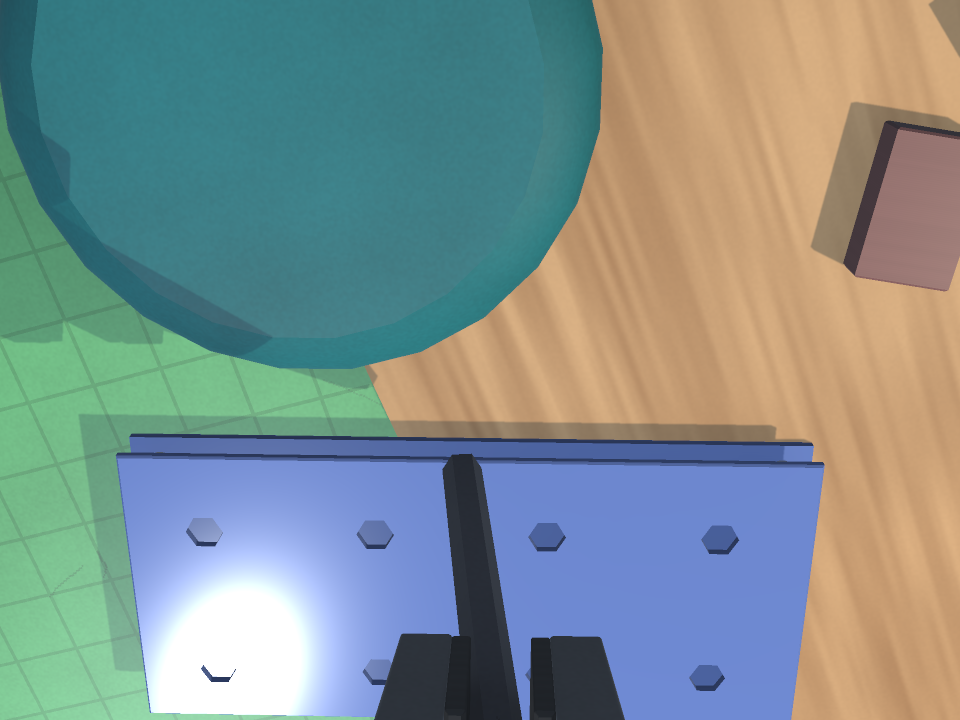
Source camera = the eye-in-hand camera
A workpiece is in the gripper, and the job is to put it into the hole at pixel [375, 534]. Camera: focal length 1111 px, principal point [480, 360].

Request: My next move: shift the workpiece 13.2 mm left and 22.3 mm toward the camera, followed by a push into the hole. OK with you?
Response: No. That move goes the wrong way. Tilt the workpiece's tail end 7° left and 4° toward the camera, pivoting on its leading end. Shift the workpiece 13.2 mm left and 22.3 mm away from the camera. Then push it straight in.
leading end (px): [461, 467]
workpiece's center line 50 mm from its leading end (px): [489, 677]
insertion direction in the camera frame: [0.02, -0.37, 0.93]
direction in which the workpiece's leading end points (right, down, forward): [-0.09, -0.46, 0.89]
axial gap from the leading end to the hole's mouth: 11.1 mm
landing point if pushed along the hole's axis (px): [464, 438]
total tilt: 8°
